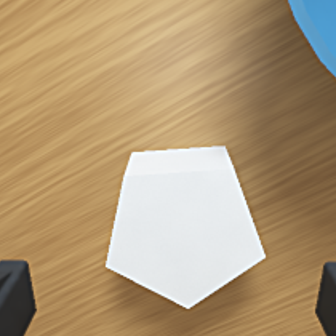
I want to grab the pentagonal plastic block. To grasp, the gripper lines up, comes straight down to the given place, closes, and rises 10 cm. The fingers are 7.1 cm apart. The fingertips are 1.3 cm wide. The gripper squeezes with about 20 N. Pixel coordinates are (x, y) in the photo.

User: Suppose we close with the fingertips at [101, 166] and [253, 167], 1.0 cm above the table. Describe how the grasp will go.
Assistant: It's held firmly, and lifts cleanly.
